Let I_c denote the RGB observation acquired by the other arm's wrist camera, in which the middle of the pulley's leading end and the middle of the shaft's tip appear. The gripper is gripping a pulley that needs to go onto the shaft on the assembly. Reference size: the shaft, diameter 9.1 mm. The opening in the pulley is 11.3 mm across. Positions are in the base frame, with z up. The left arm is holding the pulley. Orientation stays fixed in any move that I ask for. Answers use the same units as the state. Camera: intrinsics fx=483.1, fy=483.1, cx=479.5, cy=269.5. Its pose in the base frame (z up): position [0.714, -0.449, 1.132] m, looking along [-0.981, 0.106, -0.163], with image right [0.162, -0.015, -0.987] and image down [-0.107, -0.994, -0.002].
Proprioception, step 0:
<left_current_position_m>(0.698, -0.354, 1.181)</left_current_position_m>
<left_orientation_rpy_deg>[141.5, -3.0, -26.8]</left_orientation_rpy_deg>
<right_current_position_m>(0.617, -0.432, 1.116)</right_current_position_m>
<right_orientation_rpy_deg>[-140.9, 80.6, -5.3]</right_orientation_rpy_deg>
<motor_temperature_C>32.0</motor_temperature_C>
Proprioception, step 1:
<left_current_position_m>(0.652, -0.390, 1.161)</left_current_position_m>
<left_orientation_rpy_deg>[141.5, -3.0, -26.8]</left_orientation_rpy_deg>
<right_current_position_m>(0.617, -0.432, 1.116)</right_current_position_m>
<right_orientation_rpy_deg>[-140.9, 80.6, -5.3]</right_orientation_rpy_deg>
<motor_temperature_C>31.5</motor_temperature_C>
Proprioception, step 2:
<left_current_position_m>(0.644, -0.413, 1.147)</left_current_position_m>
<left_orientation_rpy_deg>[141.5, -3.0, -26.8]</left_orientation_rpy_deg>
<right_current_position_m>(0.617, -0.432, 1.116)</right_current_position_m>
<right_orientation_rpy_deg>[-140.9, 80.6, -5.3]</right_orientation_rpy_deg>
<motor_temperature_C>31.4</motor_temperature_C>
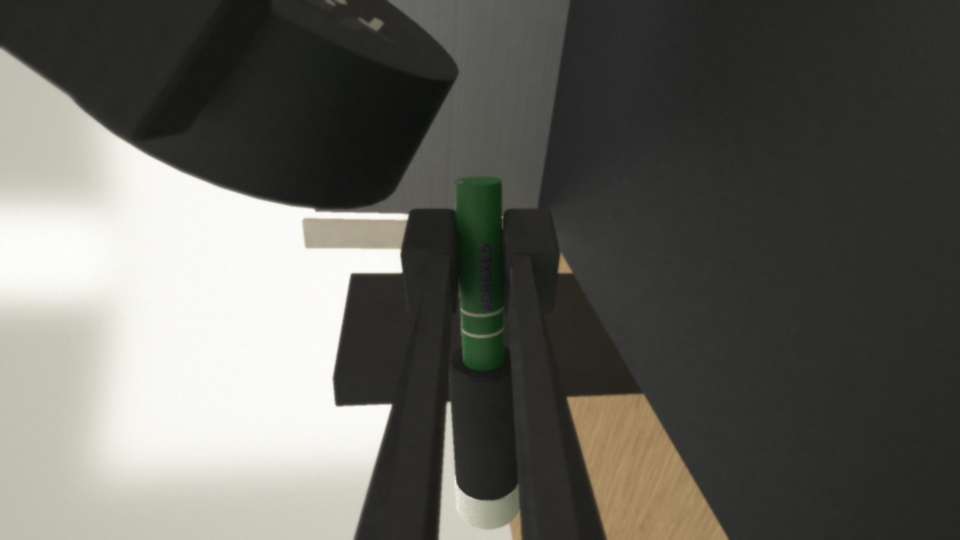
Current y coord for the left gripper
-0.413 m

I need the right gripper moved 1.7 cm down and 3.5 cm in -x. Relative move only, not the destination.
(-0.035, 0.000, -0.017)

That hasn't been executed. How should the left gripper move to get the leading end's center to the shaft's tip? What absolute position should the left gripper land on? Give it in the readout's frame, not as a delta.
(0.631, -0.418, 1.111)
